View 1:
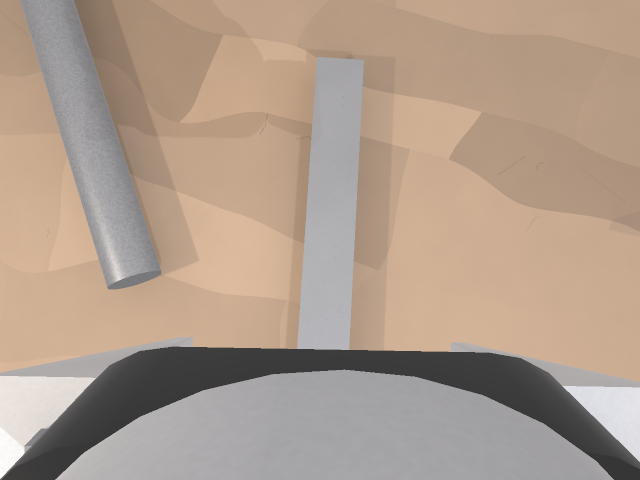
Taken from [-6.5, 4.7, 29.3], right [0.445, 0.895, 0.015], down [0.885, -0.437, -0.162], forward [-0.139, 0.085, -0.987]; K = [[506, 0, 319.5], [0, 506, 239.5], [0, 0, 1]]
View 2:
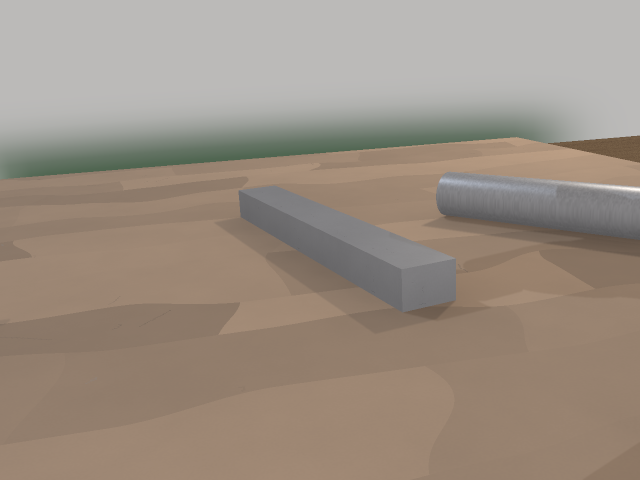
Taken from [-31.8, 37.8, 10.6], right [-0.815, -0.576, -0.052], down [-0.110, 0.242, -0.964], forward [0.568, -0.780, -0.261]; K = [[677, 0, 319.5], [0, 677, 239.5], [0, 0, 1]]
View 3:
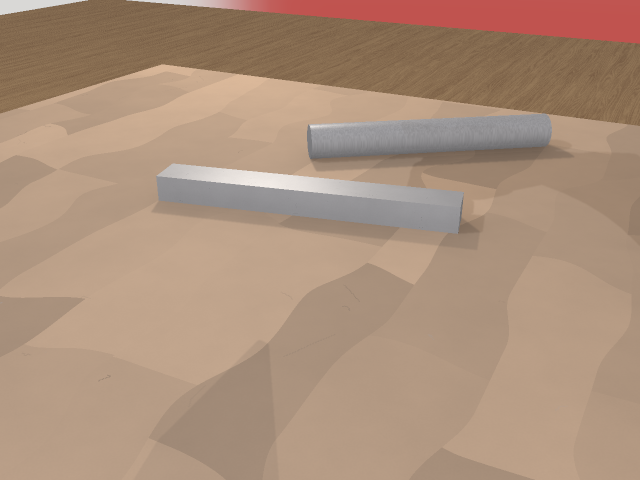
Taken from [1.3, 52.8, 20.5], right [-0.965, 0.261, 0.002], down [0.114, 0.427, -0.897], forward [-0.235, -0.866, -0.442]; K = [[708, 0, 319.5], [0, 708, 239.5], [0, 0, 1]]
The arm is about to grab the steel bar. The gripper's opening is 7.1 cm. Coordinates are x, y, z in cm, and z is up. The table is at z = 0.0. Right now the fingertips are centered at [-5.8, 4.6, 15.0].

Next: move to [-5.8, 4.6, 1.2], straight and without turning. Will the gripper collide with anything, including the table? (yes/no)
no

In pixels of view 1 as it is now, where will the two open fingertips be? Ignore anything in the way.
[252, 333] and [382, 335]

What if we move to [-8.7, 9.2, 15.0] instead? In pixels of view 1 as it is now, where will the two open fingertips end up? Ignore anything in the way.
[296, 180] and [538, 185]

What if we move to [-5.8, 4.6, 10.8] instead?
[220, 338] and [418, 342]

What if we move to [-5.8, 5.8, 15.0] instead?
[231, 324] and [486, 329]

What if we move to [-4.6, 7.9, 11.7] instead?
[317, 327] and [524, 331]

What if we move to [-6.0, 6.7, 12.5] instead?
[267, 305] and [482, 309]

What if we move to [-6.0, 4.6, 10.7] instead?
[218, 332] and [414, 335]

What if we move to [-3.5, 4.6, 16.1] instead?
[221, 430] and [506, 434]
